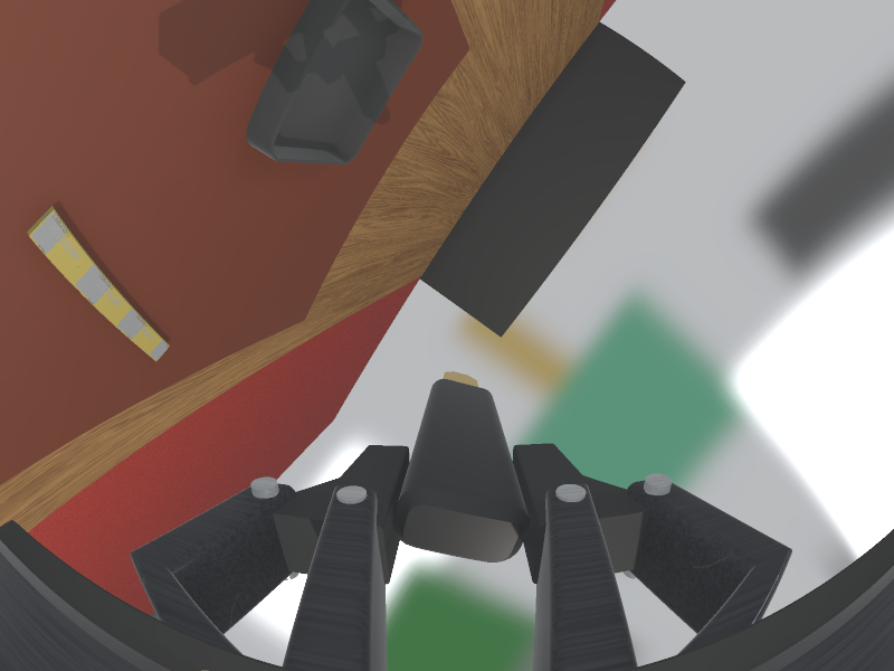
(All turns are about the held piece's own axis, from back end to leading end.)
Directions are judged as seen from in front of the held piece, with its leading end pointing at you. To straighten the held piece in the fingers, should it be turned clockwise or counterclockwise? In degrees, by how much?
clockwise, 16°
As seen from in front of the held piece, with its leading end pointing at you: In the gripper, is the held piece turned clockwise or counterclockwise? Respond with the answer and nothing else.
counterclockwise
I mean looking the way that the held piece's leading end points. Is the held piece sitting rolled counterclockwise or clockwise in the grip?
clockwise
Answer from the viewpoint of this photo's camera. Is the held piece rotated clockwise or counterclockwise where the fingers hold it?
clockwise
